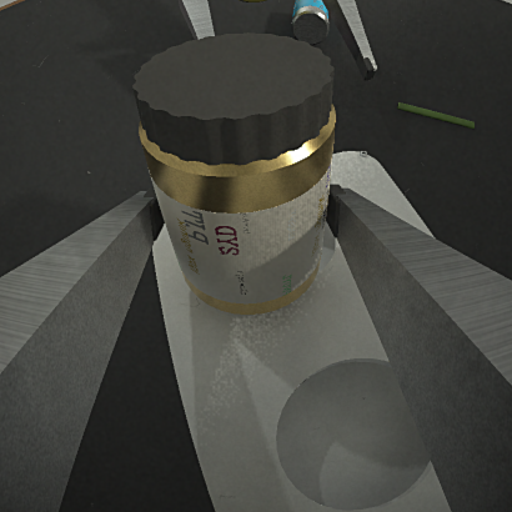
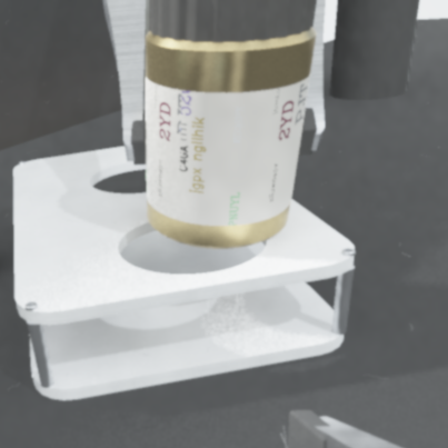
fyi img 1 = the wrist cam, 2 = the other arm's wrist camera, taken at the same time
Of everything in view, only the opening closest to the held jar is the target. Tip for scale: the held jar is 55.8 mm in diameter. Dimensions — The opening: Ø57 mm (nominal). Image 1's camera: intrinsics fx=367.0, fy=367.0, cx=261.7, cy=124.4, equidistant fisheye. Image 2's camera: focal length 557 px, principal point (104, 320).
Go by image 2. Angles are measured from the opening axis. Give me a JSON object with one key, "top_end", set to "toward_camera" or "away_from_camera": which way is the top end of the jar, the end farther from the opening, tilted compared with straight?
{"top_end": "toward_camera"}
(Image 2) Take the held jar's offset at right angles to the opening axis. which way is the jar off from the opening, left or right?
right
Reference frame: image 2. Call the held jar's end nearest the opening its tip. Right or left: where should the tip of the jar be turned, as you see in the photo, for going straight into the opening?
right
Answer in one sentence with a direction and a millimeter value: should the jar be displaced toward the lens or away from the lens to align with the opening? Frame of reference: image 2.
It should be displaced 15.6 mm toward the lens.
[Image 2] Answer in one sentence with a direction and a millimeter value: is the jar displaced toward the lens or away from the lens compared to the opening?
It is displaced 15.6 mm away from the lens.
